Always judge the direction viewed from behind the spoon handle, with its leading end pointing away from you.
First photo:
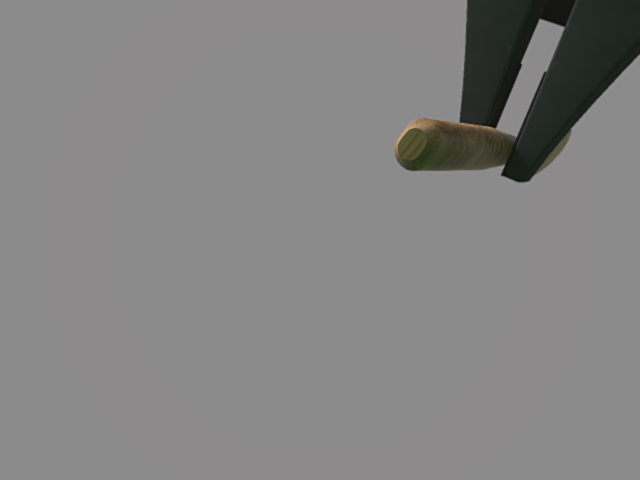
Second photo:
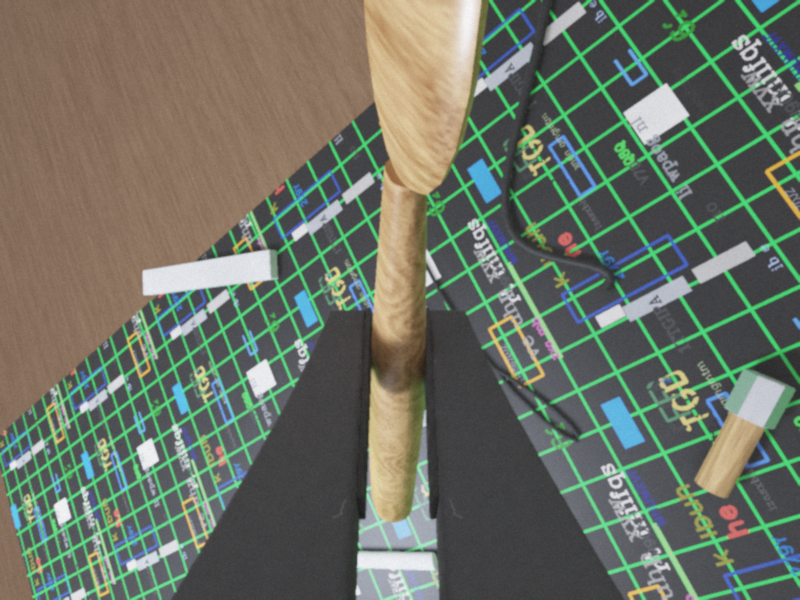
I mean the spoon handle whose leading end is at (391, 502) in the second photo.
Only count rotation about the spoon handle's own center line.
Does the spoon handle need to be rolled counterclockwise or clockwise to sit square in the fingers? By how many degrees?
18° clockwise

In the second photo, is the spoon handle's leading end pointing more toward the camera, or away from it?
Away
